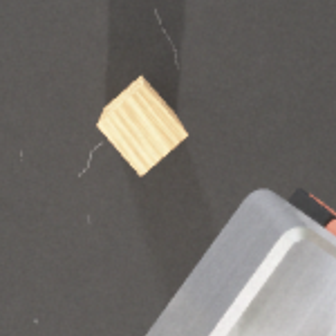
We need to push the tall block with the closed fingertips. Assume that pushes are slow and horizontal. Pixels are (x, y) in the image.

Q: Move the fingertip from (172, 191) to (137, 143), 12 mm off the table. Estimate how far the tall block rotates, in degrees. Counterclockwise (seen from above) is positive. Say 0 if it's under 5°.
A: -23

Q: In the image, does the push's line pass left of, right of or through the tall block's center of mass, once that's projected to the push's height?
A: Left of it

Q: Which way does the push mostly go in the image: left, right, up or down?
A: up
